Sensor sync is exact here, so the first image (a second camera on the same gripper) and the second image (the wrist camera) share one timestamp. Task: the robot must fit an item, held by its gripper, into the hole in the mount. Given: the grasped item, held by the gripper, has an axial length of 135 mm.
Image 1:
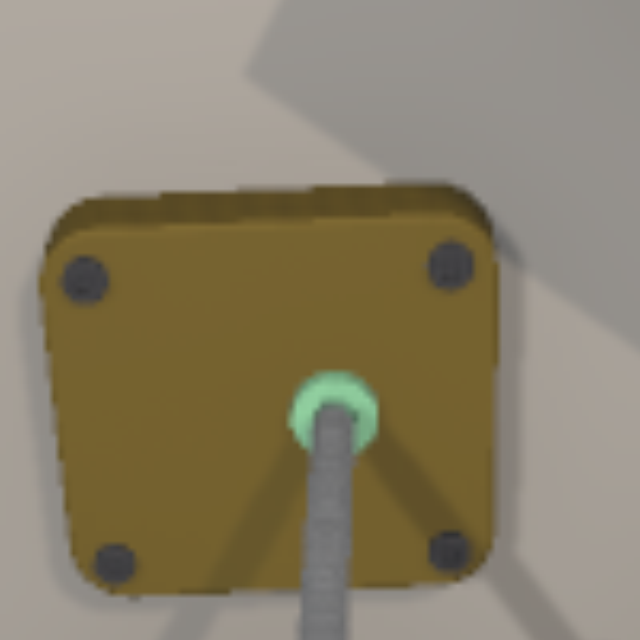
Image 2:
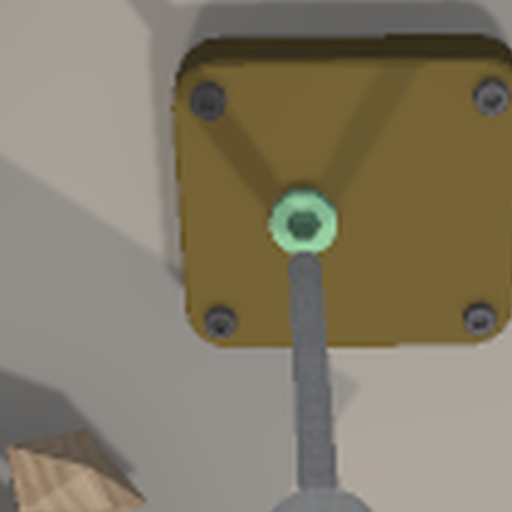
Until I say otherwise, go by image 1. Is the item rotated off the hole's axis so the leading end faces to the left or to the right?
right
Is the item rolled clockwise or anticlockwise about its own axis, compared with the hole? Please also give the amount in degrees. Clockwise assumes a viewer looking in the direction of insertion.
Unclear from this view: somewhere between 8 degrees clockwise and 31 degrees anticlockwise. I'd look again from closer, or from another side.
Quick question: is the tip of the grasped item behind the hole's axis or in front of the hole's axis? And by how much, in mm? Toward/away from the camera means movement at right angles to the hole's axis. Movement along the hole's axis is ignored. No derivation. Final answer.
in front, 3.0 mm
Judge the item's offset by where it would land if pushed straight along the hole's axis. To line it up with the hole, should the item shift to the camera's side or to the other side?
the other side
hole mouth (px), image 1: [334, 419]
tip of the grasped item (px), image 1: [333, 422]
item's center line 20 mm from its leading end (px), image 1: [329, 510]
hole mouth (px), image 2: [303, 225]
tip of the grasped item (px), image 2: [304, 262]
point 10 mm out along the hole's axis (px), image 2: [303, 255]
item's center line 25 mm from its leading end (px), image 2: [309, 346]
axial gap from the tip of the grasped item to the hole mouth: 6.6 mm
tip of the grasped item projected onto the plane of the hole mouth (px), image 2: [304, 243]
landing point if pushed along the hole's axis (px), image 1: [333, 396]
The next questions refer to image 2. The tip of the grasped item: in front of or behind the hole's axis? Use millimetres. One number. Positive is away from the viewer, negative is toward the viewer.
3.0
